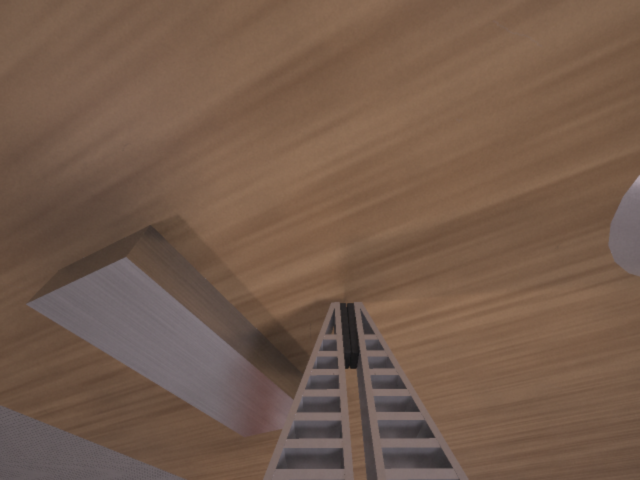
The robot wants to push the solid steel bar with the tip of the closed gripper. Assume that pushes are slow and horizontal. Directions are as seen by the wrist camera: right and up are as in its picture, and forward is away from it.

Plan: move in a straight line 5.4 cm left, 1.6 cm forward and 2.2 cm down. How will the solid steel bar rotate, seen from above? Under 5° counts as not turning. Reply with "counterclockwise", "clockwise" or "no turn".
no turn

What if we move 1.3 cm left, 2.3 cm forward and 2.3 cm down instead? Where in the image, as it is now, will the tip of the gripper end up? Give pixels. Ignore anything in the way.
[313, 350]

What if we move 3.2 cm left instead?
[260, 311]
